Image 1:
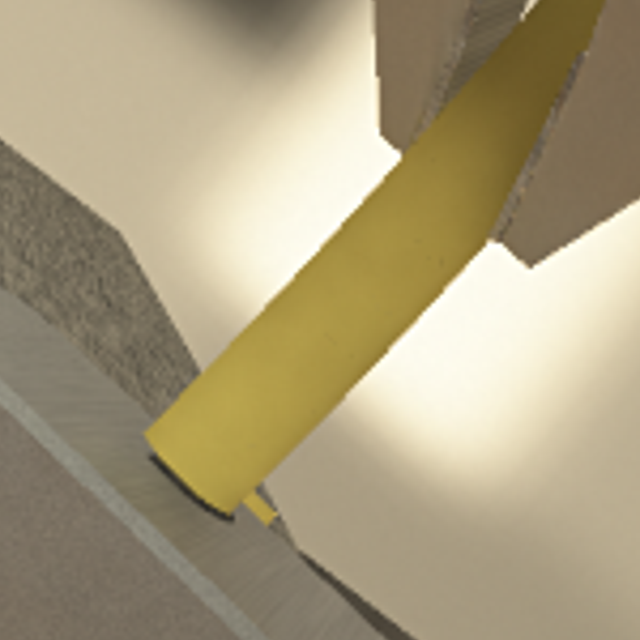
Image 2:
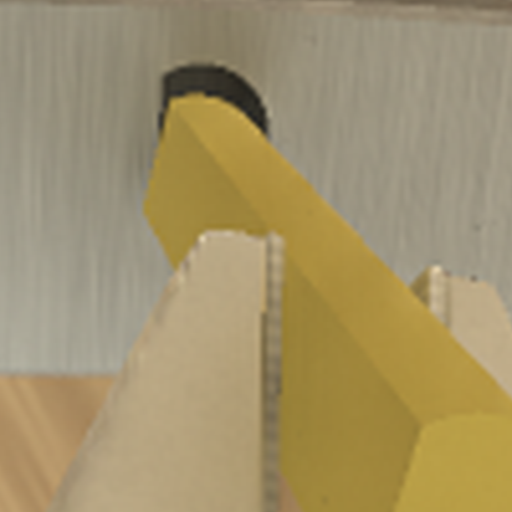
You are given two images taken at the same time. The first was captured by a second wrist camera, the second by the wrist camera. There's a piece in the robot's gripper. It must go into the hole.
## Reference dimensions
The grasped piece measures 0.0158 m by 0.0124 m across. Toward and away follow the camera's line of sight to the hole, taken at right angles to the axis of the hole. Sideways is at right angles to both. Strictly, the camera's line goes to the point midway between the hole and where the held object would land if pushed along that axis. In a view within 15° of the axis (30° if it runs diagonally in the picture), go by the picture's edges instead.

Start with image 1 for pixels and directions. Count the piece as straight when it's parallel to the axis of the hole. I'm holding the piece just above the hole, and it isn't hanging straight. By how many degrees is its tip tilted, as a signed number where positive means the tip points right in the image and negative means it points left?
-3°
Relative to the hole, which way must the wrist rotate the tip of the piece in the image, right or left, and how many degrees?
Right, 3 degrees
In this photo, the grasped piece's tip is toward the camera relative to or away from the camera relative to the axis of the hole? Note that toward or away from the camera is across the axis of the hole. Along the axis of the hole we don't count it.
toward
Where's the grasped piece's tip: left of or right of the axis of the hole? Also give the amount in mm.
left, 1 mm
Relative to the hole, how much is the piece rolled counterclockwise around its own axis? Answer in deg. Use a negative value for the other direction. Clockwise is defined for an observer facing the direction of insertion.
-11
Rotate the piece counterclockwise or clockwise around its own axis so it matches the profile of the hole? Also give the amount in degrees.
counterclockwise, 11°
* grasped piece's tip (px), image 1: (186, 465)
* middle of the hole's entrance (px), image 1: (186, 478)
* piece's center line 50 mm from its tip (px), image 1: (472, 160)
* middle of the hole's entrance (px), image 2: (199, 132)
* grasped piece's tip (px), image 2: (193, 163)
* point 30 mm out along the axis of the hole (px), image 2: (238, 207)
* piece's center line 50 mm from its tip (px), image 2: (305, 319)
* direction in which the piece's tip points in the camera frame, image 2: [-0.28, -0.34, 0.89]
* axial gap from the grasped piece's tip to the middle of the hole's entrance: 2 mm
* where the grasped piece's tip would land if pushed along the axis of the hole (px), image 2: (192, 159)
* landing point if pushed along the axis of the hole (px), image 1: (176, 476)
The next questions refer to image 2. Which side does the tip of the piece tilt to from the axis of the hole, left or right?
left
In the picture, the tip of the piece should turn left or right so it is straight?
right
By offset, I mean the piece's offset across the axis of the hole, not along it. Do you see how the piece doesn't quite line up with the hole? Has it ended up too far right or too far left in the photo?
It's ended up too far left.
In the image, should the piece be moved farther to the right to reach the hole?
Yes
